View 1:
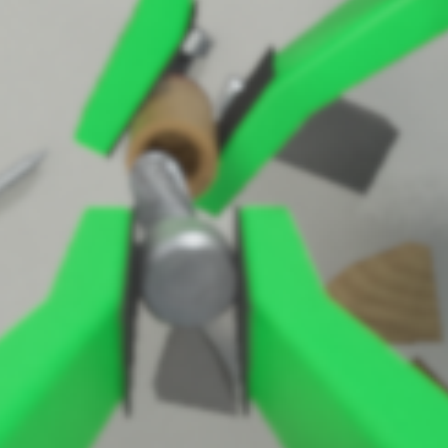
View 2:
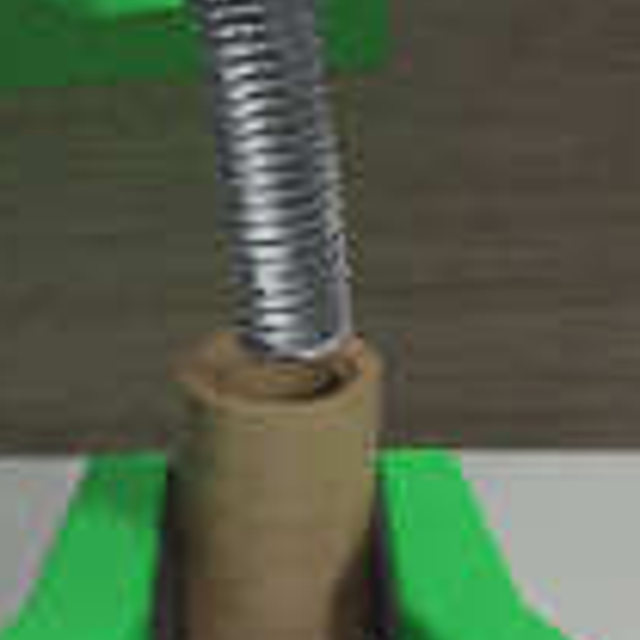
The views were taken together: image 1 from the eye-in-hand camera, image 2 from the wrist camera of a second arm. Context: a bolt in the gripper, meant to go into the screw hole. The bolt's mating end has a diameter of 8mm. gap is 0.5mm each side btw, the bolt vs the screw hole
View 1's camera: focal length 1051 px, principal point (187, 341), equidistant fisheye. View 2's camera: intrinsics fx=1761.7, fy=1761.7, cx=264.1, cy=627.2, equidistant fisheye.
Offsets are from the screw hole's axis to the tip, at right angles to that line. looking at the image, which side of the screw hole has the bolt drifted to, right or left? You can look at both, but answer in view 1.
left
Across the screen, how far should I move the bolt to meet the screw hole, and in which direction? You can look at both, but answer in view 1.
2.6 mm to the right
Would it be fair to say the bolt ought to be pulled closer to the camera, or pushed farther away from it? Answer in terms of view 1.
pulled
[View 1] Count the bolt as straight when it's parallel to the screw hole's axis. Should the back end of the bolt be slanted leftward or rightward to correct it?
It should be slanted leftward.
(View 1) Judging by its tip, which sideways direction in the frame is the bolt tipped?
Left
